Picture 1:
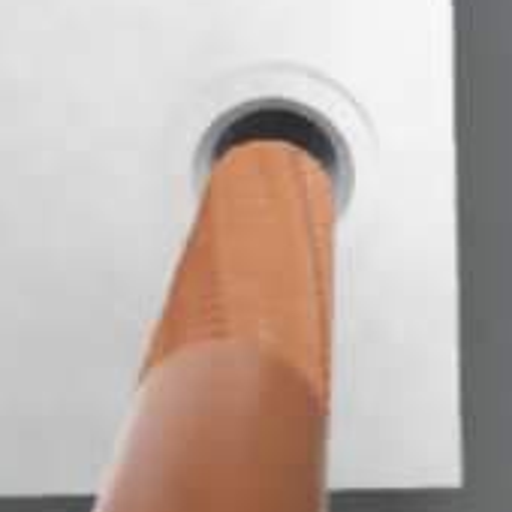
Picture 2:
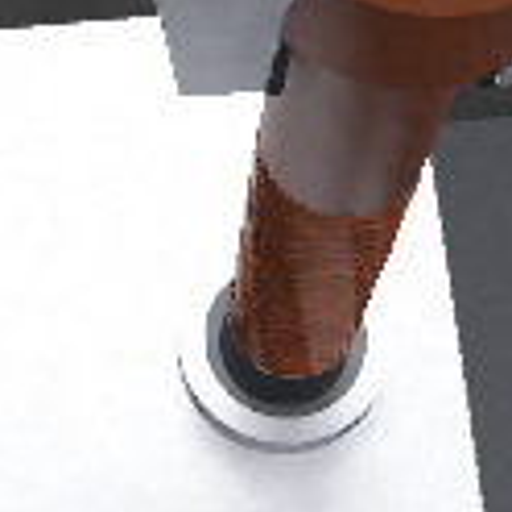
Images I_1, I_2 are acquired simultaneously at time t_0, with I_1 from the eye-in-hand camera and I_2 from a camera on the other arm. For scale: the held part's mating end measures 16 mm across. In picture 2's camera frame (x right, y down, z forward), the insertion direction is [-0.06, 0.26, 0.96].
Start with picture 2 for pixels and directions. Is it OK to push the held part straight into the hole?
Yes. It's lined up and straight, so slide it straight in.
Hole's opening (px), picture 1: [273, 176]
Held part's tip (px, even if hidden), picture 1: [268, 202]
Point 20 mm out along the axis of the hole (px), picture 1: [262, 234]
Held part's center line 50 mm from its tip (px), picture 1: [230, 414]
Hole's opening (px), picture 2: [285, 337]
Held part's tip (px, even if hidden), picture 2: [292, 317]
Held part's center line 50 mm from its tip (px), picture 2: [340, 150]
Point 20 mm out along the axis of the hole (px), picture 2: [300, 286]
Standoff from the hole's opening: 9.1 mm
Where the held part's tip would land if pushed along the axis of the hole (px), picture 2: [286, 339]
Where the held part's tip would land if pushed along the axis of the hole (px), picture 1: [273, 177]
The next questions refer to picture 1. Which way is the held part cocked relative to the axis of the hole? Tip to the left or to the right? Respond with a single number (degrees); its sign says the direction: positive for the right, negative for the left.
0.1
